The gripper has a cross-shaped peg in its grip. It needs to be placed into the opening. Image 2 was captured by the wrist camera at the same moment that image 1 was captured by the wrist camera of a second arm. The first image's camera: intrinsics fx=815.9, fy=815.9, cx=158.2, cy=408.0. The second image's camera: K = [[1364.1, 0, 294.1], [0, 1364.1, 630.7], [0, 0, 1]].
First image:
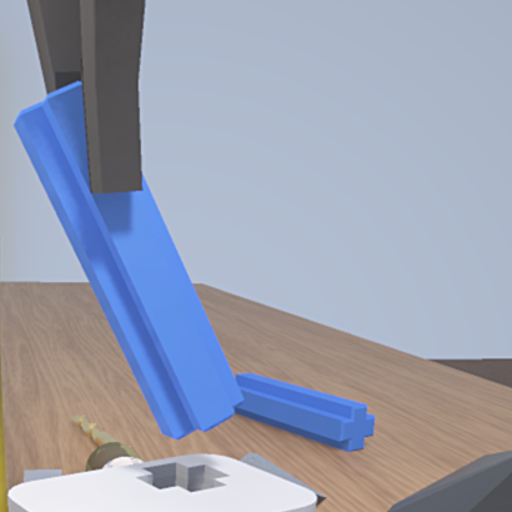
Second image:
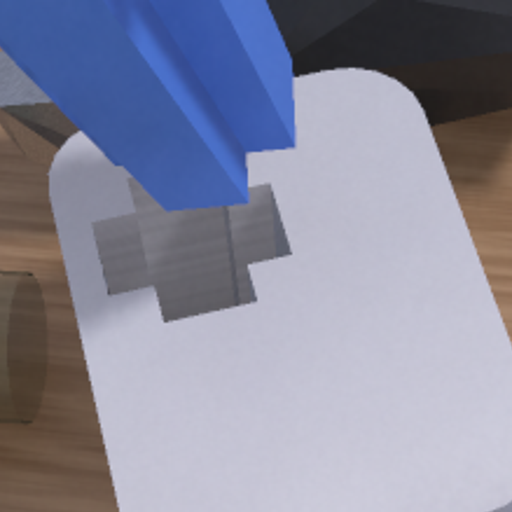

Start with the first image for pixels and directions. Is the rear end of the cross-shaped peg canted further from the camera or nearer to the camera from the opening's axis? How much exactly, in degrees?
Nearer, 3°
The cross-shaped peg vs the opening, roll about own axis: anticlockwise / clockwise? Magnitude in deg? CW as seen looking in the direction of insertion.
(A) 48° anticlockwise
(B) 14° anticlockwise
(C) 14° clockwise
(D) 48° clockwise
C
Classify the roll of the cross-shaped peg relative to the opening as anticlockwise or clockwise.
Clockwise
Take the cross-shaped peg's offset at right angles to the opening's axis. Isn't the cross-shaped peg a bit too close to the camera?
Yes
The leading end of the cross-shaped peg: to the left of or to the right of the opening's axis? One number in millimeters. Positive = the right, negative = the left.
6
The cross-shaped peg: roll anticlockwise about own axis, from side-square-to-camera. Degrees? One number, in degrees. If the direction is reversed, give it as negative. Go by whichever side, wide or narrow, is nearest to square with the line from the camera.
17
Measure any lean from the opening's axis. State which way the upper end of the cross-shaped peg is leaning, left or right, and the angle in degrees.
Left, 26 degrees
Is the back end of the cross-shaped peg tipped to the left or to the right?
left
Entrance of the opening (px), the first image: [183, 476]
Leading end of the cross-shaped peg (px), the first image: [204, 420]
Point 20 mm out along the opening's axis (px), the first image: [185, 414]
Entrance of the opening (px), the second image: [190, 238]
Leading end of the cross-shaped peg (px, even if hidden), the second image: [204, 117]
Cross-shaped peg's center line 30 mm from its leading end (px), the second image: [145, 29]
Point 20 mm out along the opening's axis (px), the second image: [174, 139]
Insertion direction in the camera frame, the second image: [0.04, 0.40, 0.92]
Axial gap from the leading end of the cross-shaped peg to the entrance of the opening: 19 mm
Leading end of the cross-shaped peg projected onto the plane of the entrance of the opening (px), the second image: [217, 211]
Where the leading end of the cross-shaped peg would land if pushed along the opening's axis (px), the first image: [202, 478]
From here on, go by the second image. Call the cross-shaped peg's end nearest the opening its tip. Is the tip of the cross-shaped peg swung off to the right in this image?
Yes.
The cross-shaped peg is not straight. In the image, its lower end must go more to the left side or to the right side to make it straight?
left
